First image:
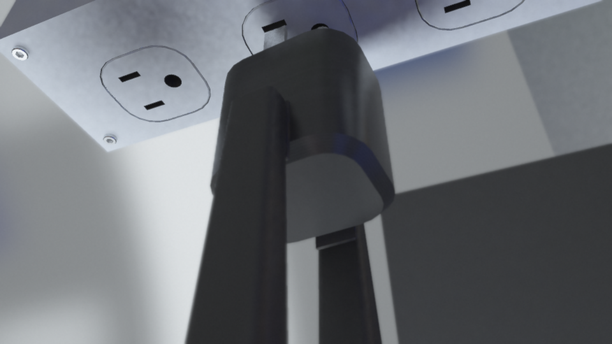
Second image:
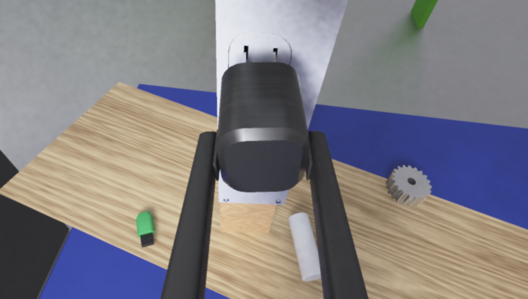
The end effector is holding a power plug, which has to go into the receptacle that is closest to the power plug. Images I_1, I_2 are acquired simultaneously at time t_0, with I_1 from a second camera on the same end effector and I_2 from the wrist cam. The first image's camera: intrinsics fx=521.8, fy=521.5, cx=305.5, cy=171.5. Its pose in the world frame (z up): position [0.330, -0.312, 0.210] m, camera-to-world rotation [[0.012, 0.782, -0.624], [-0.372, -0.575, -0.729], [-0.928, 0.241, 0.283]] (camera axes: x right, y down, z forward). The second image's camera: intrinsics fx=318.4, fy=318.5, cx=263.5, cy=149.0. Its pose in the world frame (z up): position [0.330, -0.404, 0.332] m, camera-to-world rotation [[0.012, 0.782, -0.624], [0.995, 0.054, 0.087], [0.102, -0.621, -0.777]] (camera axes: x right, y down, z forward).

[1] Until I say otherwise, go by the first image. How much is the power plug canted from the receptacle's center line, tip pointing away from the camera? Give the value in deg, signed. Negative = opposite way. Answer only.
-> 1.2
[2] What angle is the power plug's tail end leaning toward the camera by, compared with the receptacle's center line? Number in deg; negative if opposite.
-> 1.2
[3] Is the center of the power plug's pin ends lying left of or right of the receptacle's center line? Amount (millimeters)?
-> Right, 0.9 mm
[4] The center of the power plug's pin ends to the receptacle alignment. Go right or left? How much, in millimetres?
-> Left, 0.9 mm
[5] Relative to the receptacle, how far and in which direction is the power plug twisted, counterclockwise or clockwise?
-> It's twisted 5.5° counterclockwise.
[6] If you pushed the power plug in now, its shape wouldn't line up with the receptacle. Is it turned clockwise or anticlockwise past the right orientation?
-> It's turned anticlockwise past it.
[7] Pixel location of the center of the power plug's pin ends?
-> [303, 41]
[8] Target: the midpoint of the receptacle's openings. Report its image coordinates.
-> [300, 37]
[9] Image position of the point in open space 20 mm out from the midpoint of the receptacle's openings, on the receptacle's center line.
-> [300, 86]
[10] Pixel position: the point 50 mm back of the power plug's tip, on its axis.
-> [303, 182]
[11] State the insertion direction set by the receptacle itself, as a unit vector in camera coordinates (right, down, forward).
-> [-0.01, -0.78, 0.62]
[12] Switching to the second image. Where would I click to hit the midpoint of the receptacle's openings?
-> [259, 63]
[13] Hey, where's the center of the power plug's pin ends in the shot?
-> [259, 67]
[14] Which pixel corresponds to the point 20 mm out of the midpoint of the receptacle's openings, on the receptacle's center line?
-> [259, 93]
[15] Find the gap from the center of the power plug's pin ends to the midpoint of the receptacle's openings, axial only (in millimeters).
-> 1.9 mm
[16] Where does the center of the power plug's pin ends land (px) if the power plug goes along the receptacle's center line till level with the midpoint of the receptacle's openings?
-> [259, 65]
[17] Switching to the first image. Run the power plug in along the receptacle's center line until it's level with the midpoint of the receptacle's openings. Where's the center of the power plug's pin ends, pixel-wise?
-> [303, 36]
